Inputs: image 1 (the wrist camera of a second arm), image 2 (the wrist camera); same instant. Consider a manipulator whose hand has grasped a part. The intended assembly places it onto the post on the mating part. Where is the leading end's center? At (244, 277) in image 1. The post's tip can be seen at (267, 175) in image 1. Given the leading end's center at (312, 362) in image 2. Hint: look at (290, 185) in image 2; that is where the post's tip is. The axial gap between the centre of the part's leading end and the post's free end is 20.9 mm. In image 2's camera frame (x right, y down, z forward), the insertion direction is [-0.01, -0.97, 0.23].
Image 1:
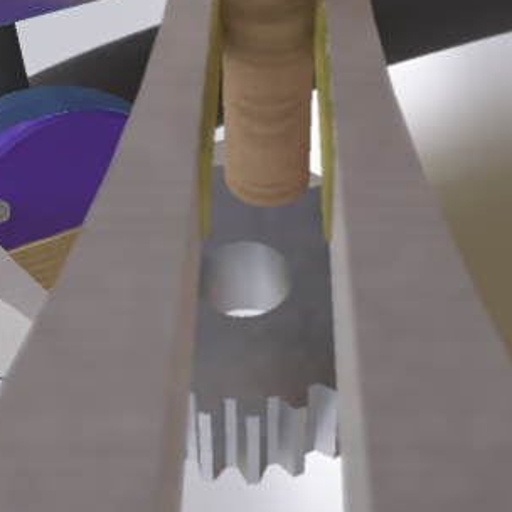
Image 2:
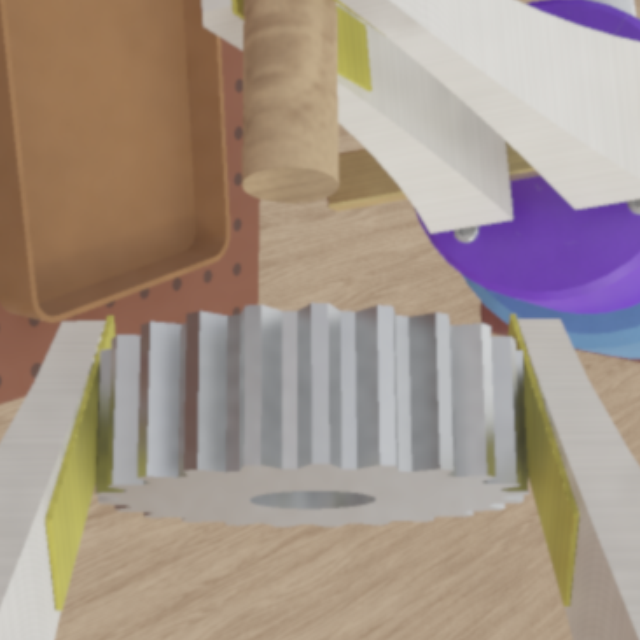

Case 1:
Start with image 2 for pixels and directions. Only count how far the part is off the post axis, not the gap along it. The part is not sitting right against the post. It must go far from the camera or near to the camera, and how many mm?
Far from the camera, by 2.5 mm.

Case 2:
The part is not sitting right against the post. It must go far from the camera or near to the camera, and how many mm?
Far from the camera, by 2.5 mm.

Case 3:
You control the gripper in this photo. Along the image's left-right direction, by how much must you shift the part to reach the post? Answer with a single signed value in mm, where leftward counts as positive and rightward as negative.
+2.2 mm

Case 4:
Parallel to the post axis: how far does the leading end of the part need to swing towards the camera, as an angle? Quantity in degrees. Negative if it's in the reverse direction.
0.0
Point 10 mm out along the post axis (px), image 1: (267, 230)
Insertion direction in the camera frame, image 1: [0.02, -0.79, -0.61]
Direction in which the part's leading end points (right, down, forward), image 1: [0.02, -0.79, -0.61]
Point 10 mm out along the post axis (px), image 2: (290, 271)
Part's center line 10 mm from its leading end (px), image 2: (312, 456)
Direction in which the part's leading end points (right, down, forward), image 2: [-0.01, -0.97, 0.23]
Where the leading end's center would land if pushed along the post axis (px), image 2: (311, 177)
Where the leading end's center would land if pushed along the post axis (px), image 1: (242, 168)
